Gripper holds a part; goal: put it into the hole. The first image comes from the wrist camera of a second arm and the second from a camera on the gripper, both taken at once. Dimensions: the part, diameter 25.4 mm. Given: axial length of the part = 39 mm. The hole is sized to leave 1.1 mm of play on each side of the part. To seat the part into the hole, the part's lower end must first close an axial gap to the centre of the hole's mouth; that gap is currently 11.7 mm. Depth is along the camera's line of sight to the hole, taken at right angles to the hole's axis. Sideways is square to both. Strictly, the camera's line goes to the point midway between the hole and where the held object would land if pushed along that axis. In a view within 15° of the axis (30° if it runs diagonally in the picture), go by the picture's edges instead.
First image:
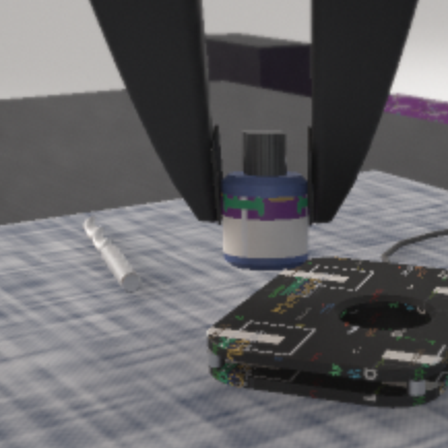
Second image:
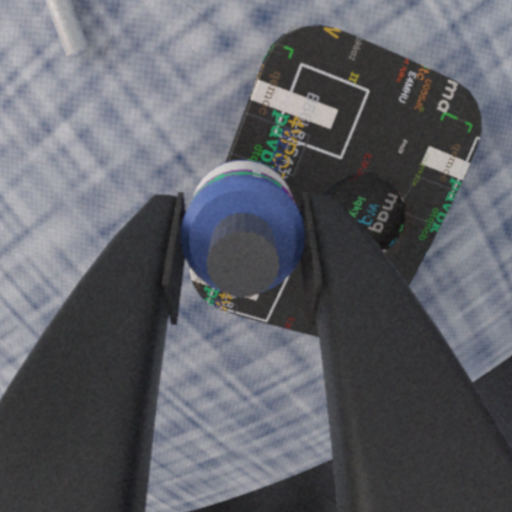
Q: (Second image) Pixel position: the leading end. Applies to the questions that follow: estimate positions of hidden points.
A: (242, 207)

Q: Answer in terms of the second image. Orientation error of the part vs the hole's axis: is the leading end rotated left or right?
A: left

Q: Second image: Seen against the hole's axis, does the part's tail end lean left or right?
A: right

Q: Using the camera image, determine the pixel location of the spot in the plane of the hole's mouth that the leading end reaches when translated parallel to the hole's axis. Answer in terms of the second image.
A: (242, 192)

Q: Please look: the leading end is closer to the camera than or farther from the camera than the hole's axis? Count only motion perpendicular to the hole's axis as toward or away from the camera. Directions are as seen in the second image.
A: closer

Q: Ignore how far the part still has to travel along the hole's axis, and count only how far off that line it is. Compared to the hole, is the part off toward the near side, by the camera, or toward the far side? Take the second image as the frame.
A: Toward the near side, 21.7 mm.

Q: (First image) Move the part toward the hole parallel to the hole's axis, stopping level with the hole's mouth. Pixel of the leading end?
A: (267, 300)

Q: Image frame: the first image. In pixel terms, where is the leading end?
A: (266, 263)

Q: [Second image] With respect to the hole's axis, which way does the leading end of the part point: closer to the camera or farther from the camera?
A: farther

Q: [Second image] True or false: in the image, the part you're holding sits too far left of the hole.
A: True

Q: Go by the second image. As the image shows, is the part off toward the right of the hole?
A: No

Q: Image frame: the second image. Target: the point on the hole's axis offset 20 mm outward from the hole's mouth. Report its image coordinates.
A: (382, 253)

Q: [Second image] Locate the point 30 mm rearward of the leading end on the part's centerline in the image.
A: (242, 248)

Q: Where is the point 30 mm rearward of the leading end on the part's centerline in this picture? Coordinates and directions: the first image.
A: (264, 162)

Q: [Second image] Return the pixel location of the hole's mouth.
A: (363, 222)

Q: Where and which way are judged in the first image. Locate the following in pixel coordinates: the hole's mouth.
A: (385, 311)

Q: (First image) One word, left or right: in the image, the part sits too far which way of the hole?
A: left

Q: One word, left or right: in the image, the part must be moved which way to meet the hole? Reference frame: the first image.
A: right
